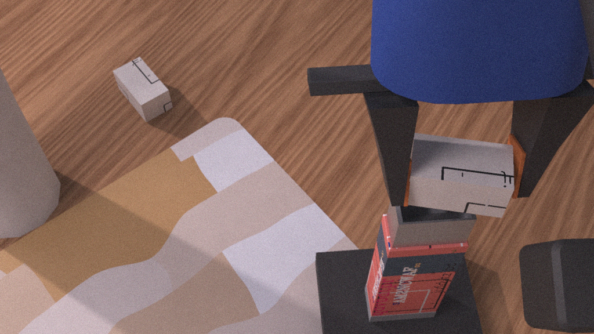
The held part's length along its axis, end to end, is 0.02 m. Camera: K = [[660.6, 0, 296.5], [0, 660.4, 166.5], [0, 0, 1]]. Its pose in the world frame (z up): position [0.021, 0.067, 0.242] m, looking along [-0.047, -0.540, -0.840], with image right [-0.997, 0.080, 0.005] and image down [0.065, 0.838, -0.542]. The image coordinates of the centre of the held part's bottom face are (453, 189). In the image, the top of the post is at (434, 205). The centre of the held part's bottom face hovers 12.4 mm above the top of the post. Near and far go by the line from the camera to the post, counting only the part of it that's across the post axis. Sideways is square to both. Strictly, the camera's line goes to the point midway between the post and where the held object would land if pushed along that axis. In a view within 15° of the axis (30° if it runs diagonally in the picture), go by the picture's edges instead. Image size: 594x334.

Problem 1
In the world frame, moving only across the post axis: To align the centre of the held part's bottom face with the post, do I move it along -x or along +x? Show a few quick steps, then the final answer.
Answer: Move right ≈ -5.3 mm, along [-0.88, 0.48, 0.00]
Move to the far side ≈ -3.1 mm, along [-0.48, -0.88, 0.00]
x: -5.3 × -0.88 + -3.1 × -0.48 = 6.2 mm
Answer: +x
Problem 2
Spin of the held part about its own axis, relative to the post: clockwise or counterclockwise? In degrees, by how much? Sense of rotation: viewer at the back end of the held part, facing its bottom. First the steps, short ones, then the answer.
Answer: Across its bottom, its midline runs from (406, 183) to (501, 196)
Matched to the post, that would run from (406, 192) to (499, 186)
So it's rolled about 15° clockwise
Answer: clockwise, 15°
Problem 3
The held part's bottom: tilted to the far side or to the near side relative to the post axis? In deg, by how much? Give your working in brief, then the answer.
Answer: If it were straight, the held part would be seen about 33° from end-on
It's seen about 37° from end-on
Its back end leans 37 - 33 = 4° to the far side, so its bottom points to the near side
Answer: near side, 4°
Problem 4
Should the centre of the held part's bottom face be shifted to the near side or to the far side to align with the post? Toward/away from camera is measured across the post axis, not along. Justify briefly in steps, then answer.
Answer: Bottom at (453, 189), post at (434, 205)
Gap along the axis ≈ 12.4 mm
Pushed straight on, it lands at (447, 203)
Its miss has a component of 5.9 px to the far side
Scale that way ≈ 1.91 px/mm
Offset = 5.9 / 1.91 = 3.1 mm
Answer: near side
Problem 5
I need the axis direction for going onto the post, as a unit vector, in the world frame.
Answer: [0.00, 0.00, -1.00]
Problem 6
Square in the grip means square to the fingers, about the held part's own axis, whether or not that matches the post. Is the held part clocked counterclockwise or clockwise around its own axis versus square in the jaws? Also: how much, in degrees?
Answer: clockwise, 15°
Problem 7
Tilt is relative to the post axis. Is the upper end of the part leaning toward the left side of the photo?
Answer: Yes
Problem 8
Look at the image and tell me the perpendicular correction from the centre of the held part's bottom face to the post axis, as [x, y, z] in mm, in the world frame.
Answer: [6.1, 0.2, 0.0]
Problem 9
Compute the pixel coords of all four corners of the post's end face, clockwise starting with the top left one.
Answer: (392, 191), (468, 186), (477, 219), (398, 224)
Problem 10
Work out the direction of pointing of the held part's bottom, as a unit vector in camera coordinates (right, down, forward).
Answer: [0.01, 0.61, 0.80]
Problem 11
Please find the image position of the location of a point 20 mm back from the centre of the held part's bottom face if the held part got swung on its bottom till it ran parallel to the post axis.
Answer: (463, 164)
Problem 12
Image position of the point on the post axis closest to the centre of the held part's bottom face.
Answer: (439, 190)
